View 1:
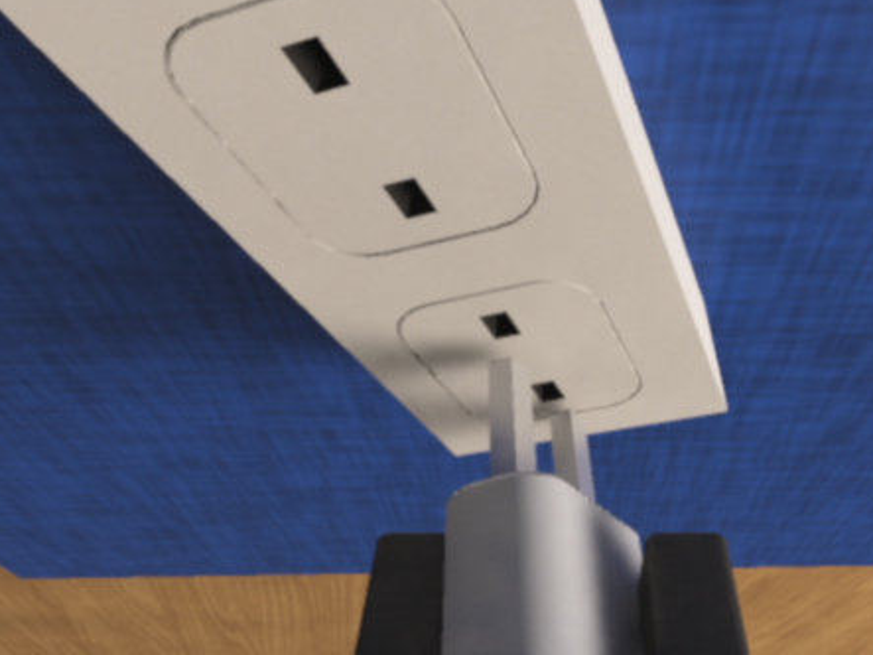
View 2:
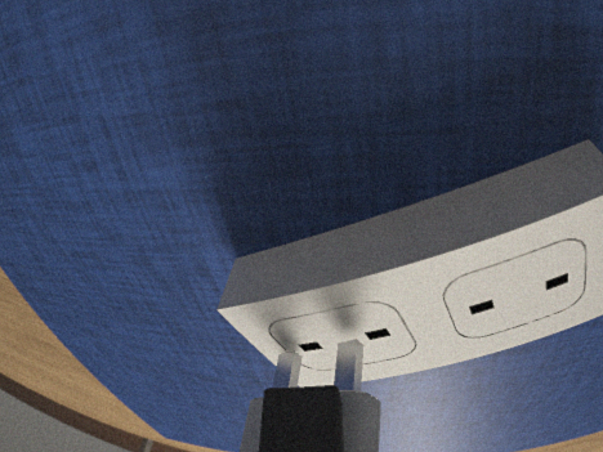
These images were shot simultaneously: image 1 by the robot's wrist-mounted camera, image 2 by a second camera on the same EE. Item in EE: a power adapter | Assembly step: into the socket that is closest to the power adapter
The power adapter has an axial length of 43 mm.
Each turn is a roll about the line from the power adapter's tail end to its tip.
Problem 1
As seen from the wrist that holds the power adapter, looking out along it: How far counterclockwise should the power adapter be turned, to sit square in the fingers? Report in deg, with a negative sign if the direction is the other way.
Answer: -25

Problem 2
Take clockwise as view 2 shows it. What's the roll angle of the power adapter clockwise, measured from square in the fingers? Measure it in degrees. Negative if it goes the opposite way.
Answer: -25

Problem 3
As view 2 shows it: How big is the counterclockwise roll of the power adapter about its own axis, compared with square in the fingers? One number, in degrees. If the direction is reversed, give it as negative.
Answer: 25

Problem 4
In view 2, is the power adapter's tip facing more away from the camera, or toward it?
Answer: Away
